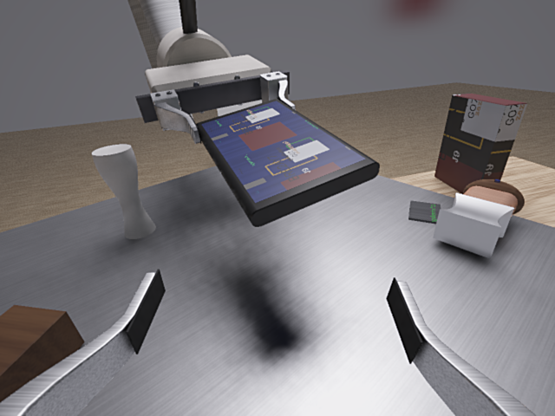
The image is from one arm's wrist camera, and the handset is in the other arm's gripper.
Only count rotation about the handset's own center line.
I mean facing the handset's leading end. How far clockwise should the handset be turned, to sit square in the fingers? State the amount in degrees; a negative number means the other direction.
5.3
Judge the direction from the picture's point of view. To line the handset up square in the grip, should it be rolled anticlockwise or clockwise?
clockwise
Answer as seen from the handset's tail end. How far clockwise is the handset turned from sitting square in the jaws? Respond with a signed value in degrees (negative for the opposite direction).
5.3
